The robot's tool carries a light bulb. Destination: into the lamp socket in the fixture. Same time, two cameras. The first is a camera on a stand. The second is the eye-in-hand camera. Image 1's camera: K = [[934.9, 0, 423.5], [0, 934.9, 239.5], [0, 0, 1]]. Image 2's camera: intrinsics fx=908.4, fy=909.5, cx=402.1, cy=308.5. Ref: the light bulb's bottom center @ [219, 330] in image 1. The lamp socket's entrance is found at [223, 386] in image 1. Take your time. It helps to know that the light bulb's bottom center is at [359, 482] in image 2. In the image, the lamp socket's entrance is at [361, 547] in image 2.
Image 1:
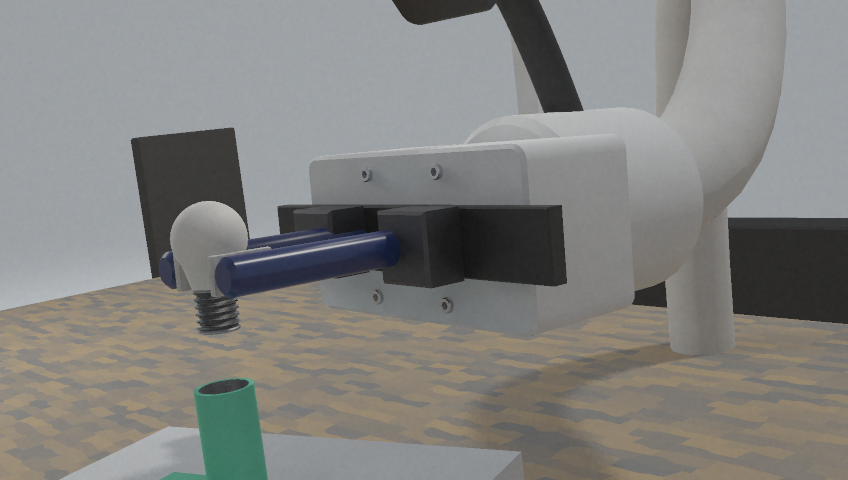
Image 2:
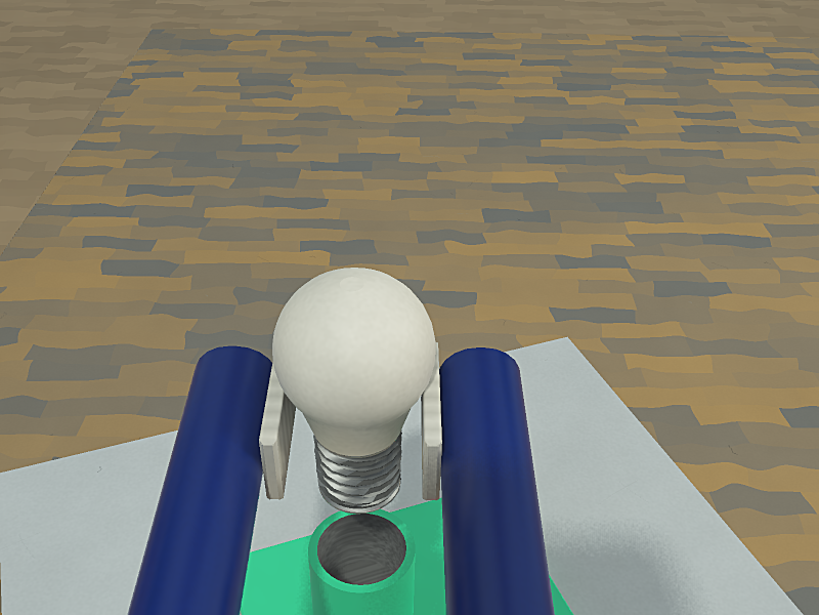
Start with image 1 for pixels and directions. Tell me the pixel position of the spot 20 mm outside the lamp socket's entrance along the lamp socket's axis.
[213, 314]
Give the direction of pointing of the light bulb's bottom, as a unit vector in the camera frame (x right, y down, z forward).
[0.08, 0.99, 0.11]
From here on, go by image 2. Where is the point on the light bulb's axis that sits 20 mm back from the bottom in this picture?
[355, 378]
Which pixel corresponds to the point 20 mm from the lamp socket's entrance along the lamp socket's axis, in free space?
[359, 454]
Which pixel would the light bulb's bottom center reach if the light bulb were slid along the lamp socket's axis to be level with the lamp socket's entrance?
[361, 553]
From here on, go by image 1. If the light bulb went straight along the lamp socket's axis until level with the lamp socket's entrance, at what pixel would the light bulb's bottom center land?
[227, 385]
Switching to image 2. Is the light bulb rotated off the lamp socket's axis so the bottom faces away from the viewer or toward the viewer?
away
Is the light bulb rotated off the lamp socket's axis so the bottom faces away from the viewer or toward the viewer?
away
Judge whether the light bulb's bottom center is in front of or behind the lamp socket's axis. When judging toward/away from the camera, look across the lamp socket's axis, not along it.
in front
